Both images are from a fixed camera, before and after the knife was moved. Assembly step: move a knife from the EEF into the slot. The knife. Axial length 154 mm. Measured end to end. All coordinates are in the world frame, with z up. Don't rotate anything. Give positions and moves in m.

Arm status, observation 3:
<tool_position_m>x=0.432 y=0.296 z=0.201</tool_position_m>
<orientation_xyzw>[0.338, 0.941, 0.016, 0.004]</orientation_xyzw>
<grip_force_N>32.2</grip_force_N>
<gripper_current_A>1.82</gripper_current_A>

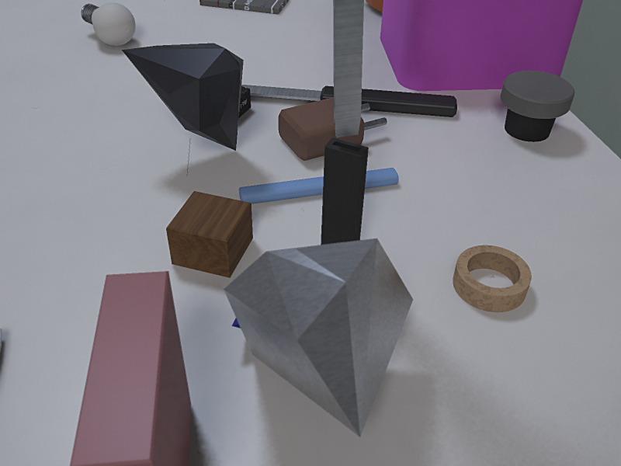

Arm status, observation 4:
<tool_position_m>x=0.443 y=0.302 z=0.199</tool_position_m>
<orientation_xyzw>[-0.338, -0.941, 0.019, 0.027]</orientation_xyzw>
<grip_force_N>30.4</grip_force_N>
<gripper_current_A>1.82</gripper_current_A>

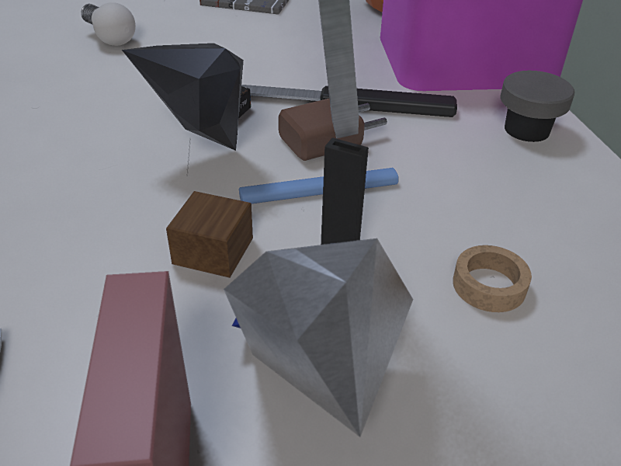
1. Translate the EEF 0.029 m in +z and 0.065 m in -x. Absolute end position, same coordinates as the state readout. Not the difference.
x=0.378 y=0.302 z=0.228
